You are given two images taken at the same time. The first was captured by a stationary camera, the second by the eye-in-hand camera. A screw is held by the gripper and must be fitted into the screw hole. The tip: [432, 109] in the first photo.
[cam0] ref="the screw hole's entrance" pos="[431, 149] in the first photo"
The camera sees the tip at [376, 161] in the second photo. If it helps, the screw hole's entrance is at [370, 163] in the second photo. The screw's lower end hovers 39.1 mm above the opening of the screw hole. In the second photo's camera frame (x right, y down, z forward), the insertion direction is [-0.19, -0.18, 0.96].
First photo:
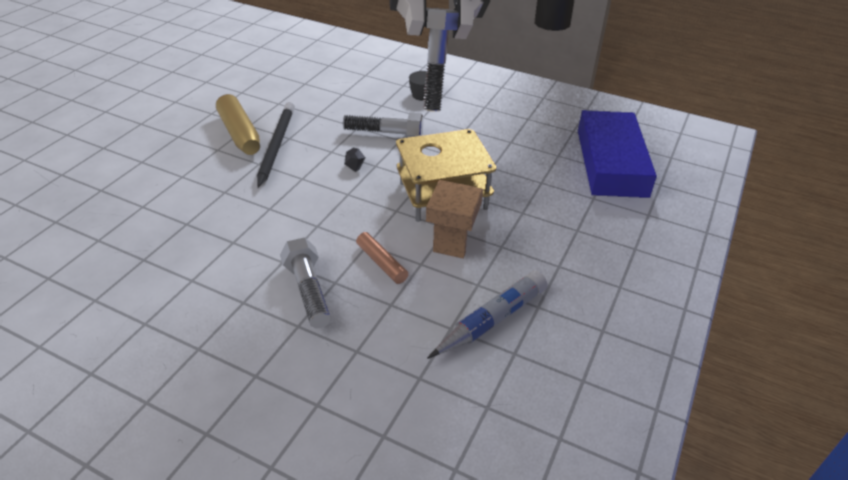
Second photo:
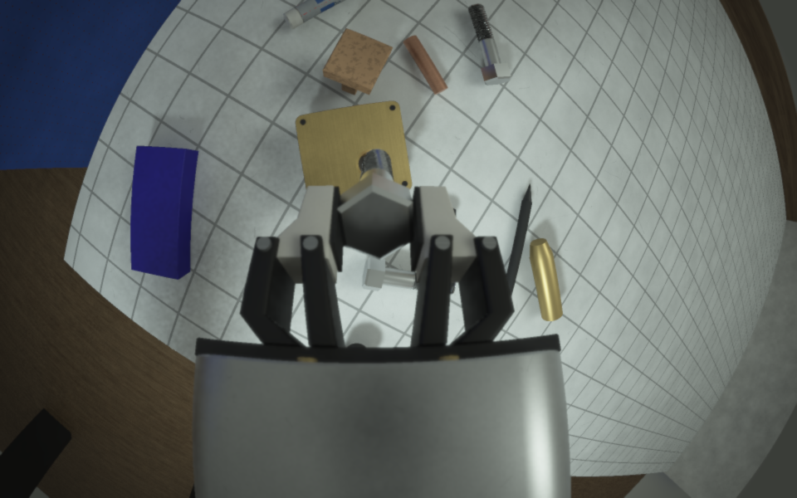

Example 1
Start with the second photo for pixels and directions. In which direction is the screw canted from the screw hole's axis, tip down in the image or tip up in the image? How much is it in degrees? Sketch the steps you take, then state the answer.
Tip at [376, 161]
50 mm back along its center line: [376, 193]
If it were straight, that would be at [390, 154]
The difference has a component of 39.6 px down in the image
At about 2.42 px/mm, that's 39.6 / 2.42 = 16.4 mm
Its rear end leans asin(16.4 / 50) = 19° that way, so its tip points up in the image
Answer: up, 19 degrees
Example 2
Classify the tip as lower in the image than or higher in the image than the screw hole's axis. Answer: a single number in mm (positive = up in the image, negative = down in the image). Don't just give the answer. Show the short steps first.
Tip at [376, 161], screw hole at [370, 163]
Gap along the axis ≈ 39.1 mm
Pushed straight in, it lands at [370, 165]
Its miss has a component of 1.4 px down in the image
Scale that way ≈ 1.44 px/mm
Offset = 1.4 / 1.44 = 1.0 mm
Answer: -1.0
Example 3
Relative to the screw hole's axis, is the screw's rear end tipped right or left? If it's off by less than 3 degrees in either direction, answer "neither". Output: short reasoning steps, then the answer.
Tip at [376, 161]
50 mm back along its center line: [376, 193]
If it were straight, that would be at [390, 154]
The difference has a component of 13.4 px left
At about 2.41 px/mm, that's 13.4 / 2.41 = 5.6 mm
Its rear end leans asin(5.6 / 50) = 6° that way, so its tip points right
Answer: left
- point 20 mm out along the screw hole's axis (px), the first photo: [431, 129]
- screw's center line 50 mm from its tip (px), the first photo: [437, 48]
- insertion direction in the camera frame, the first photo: [-0.02, 0.74, 0.67]
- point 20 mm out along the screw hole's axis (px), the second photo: [373, 161]
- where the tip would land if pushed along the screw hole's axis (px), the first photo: [430, 148]
